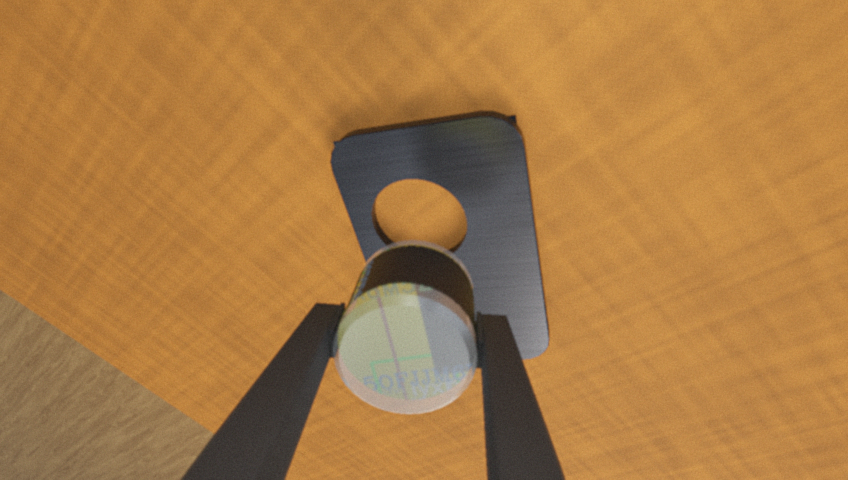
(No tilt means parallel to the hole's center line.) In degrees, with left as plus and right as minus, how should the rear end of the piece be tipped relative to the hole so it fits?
+4°
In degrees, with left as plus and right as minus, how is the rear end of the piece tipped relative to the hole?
-4°
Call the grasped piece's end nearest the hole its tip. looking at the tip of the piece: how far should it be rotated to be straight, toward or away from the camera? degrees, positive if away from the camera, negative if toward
-15°
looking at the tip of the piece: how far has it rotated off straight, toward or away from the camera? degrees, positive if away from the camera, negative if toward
+15°
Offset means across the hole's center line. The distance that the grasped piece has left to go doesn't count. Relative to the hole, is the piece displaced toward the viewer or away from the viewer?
Toward the viewer
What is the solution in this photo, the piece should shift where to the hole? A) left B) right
A
